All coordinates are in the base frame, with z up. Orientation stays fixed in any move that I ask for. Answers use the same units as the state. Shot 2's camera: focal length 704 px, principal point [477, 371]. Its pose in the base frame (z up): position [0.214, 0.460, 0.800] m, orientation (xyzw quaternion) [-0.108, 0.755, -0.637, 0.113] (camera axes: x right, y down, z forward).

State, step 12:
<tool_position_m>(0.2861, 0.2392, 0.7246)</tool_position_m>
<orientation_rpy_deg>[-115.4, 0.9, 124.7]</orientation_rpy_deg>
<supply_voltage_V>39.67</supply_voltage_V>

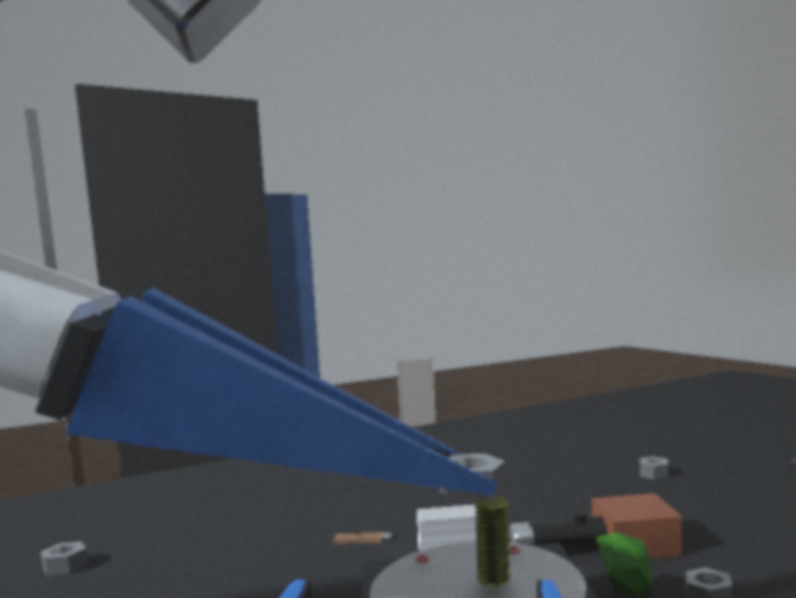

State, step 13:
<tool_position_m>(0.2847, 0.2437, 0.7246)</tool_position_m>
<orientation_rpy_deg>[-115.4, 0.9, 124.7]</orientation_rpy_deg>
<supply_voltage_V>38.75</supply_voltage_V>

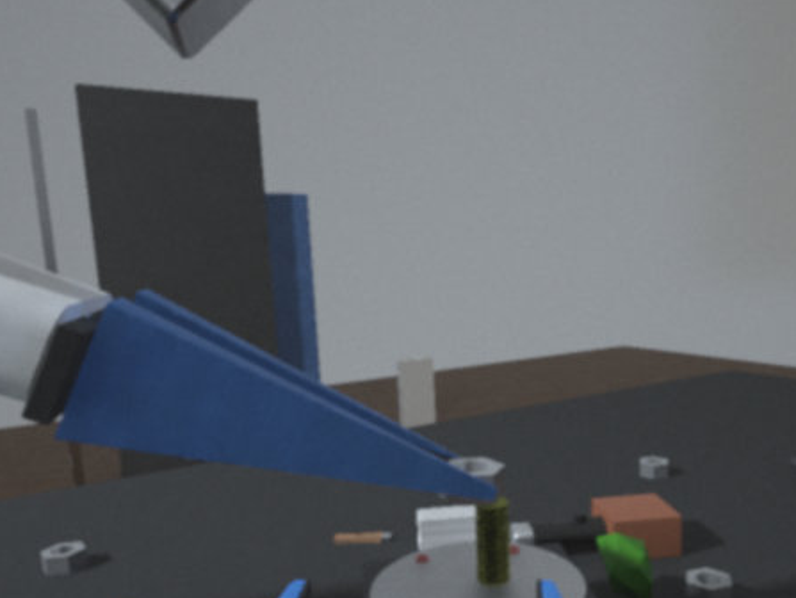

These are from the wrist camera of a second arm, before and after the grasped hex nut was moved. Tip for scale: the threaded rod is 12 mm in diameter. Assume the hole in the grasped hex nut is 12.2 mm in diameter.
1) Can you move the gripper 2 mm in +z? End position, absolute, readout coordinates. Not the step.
(0.2847, 0.2437, 0.7266)
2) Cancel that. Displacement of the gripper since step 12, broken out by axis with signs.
(-0.0014, 0.0045, 0.0000)
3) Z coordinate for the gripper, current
0.7246
